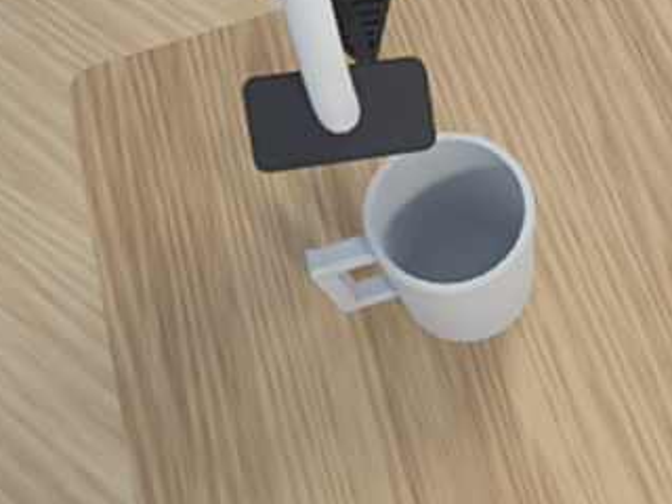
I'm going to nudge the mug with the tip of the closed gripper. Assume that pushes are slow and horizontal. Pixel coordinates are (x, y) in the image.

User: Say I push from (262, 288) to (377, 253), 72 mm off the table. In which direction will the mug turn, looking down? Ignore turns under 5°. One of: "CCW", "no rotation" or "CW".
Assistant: no rotation
